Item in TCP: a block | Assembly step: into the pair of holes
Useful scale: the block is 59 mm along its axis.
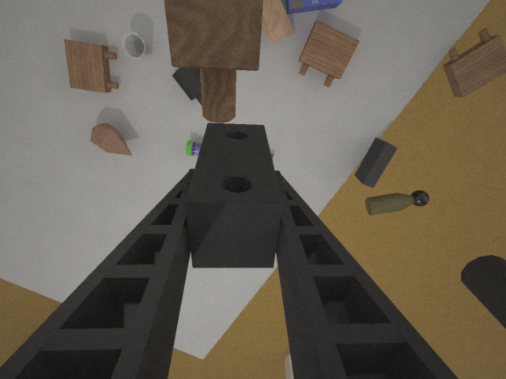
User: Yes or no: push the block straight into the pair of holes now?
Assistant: No. Swing the block's rear end 2 degrees away from the camera, pivoting on its leading end. Shift the block 5 mm right and 4 mm toward the camera. Then guide it straight in.
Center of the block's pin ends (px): (221, 96)
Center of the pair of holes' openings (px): (237, 154)
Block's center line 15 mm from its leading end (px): (220, 41)
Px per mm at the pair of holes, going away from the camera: 1.3
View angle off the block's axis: 73 degrees
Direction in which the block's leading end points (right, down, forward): [-0.06, 0.81, 0.59]
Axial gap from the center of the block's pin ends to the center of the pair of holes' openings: 18 mm
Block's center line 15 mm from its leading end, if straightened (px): (220, 41)
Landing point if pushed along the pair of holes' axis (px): (222, 149)
